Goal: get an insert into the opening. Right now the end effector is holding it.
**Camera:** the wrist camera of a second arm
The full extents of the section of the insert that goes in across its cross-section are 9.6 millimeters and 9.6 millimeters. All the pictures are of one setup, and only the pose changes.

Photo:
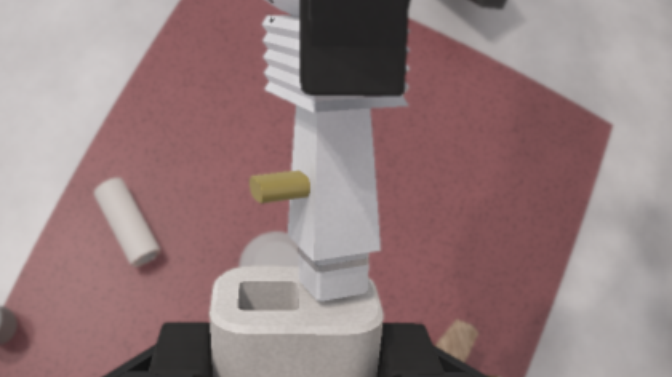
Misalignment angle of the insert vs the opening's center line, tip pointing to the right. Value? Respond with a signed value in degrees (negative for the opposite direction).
3

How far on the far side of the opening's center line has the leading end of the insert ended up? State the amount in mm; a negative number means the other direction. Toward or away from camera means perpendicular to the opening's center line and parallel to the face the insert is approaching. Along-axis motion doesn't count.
1.2

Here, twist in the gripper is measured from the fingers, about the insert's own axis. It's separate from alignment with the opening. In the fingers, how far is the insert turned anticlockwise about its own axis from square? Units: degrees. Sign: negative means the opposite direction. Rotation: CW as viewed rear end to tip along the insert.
18

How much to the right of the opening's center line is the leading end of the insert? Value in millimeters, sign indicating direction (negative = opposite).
11.1
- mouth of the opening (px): (268, 295)
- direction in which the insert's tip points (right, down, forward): [0.03, 0.85, 0.53]

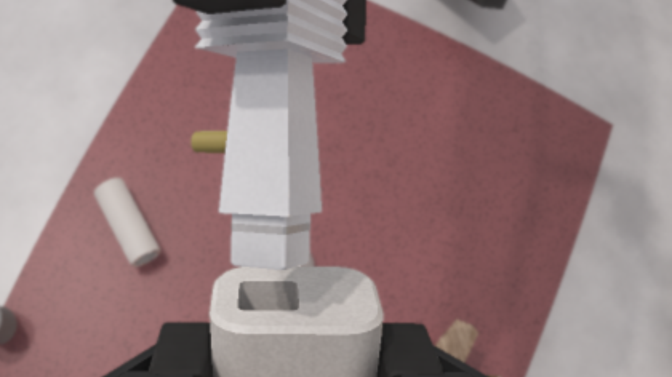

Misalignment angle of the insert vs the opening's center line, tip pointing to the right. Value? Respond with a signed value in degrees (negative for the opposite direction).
-1

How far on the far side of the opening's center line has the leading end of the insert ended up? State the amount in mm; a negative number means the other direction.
-6.6

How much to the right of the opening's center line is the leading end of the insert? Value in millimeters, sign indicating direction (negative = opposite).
0.4
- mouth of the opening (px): (268, 295)
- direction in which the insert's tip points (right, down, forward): [-0.02, 0.96, 0.29]

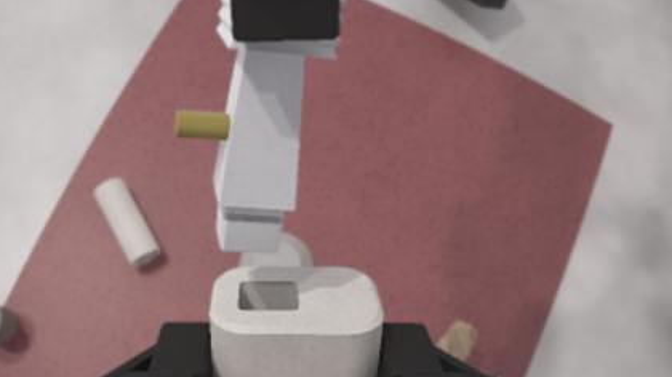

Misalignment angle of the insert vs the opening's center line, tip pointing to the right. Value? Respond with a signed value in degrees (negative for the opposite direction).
-7

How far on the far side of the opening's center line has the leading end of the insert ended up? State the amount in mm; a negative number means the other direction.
0.2

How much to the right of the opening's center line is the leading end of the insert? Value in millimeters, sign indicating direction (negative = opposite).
-3.7
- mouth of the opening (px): (268, 295)
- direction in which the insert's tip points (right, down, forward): [-0.13, 0.83, 0.54]

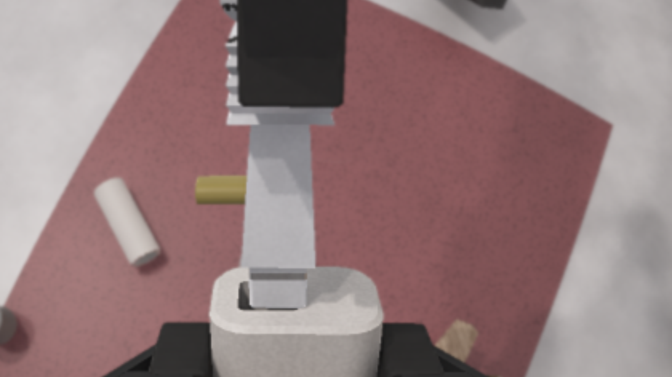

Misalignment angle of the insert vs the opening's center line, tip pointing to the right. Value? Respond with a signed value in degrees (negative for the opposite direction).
0

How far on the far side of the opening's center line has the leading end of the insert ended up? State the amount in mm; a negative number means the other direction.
-0.1

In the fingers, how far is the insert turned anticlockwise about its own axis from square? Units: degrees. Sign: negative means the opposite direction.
0

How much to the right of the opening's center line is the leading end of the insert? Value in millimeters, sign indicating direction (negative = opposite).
1.6
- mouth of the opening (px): (268, 295)
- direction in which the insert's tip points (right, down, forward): [-0.01, 0.83, 0.56]

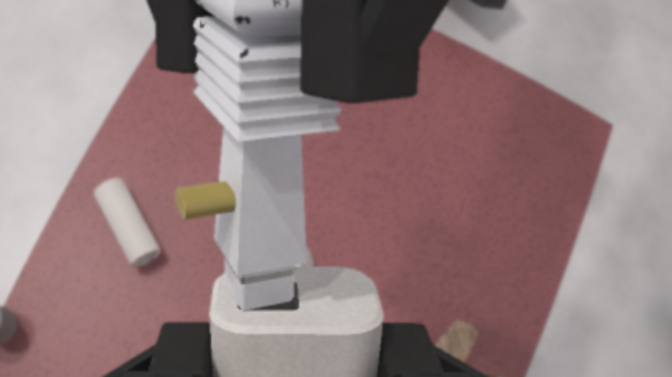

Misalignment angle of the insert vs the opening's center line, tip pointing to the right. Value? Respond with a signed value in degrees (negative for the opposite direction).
-1

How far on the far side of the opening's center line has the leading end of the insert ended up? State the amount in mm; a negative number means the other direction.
0.2

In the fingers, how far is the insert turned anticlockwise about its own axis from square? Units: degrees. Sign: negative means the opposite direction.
-20

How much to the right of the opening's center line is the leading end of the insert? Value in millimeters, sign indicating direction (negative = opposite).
-1.7
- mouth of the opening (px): (268, 295)
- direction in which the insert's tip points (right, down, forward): [-0.03, 0.76, 0.65]

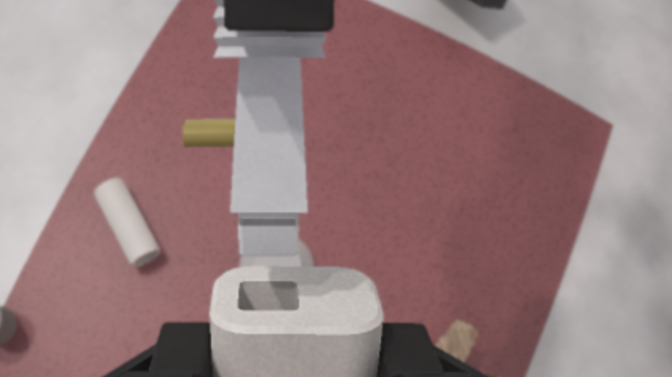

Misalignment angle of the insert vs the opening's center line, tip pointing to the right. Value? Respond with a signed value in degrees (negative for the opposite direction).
0

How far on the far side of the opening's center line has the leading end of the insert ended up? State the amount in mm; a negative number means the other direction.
0.0

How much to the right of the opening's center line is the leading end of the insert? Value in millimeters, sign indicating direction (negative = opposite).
0.0
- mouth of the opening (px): (268, 295)
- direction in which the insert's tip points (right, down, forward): [-0.01, 0.83, 0.56]

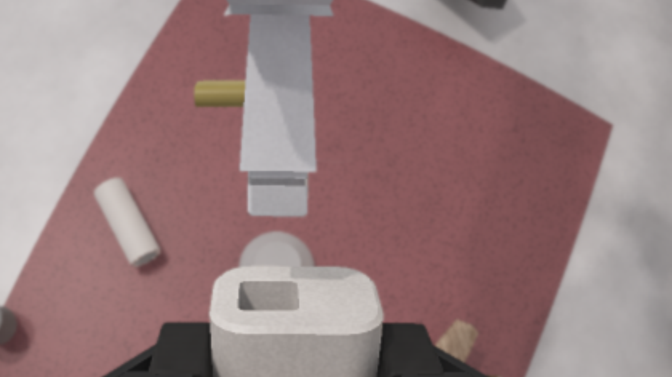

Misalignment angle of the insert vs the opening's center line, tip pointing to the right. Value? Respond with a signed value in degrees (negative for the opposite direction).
0

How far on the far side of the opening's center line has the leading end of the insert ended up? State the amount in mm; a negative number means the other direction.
3.8

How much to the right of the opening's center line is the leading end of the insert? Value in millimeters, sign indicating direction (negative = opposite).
1.6
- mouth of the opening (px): (268, 295)
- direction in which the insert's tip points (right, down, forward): [-0.01, 0.83, 0.56]

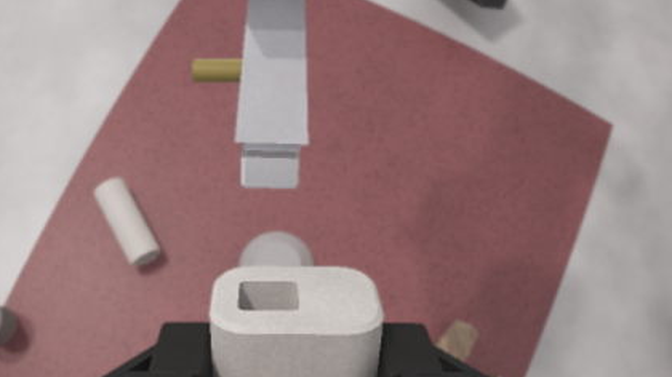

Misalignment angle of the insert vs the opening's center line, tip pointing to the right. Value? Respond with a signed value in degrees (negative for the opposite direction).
-2

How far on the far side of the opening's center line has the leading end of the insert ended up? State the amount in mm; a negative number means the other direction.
10.2

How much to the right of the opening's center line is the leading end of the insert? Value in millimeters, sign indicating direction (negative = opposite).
0.1
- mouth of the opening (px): (268, 295)
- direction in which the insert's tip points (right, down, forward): [-0.04, 0.84, 0.54]
